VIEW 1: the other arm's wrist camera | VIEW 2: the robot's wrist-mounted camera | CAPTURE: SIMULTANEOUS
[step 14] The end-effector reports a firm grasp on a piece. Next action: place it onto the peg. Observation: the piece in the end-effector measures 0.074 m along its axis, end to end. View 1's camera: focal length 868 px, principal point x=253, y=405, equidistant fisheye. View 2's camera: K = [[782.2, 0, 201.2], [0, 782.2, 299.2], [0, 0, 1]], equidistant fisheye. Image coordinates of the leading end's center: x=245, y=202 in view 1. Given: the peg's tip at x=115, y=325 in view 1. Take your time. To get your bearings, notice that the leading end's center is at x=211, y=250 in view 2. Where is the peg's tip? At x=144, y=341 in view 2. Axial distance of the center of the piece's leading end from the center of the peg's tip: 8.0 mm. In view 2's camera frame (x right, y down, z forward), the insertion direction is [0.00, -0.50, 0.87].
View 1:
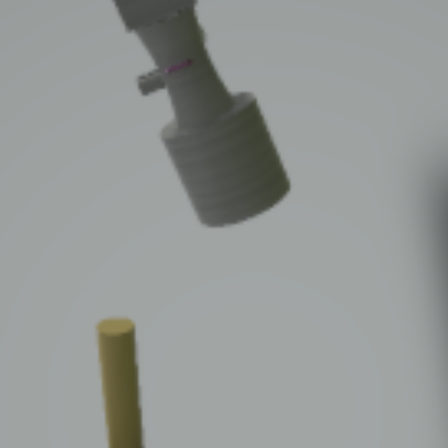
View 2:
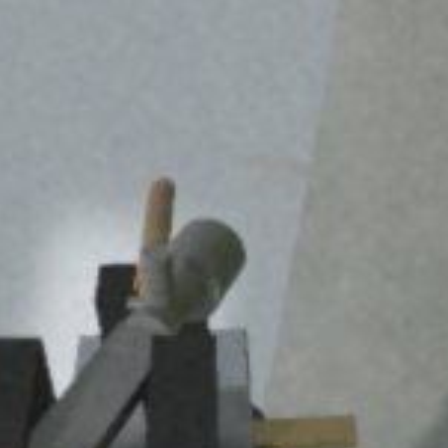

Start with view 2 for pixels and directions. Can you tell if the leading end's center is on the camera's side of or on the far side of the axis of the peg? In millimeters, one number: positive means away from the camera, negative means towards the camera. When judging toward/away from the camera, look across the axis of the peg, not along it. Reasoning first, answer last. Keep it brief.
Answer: View 2: leading end at x=211, y=250, peg at x=144, y=341
View 1: leading end at x=245, y=202, peg at x=115, y=325
Let g be the gap along the axis, d the offset away from view 2's camera, and s the offset to the right in view 2
s ≈ 13.6 mm
In view 2 it looks -20.4 mm out along the axis: 0.55 g + 0.83 d - 0.06 s = -20.4
In view 1 it looks 17.5 mm out along the axis: 0.9 g - 0.42 d - 0.13 s = 17.5
Solving: g = 7.9 mm, d = -28.9 mm
Answer: -28.9
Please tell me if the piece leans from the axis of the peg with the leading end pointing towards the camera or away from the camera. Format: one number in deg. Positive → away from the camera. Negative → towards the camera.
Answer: -6
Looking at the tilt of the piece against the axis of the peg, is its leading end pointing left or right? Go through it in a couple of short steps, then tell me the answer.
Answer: Leading end at x=211, y=250
50 mm back along its center line: x=100, y=399
If it were straight, that would be at x=214, y=395
The difference has a component of 114.3 px left
At about 6.4 px/mm, that's 114.3 / 6.4 = 17.9 mm
Its tail end leans asin(17.9 / 50) = 21° that way, so its leading end points right
Answer: right
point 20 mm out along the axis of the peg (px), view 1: x=104, y=181
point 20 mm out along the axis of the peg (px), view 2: x=138, y=392
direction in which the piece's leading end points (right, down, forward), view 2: [0.36, -0.53, 0.77]
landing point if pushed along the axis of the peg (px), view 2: x=210, y=233
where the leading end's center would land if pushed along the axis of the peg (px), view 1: x=245, y=250
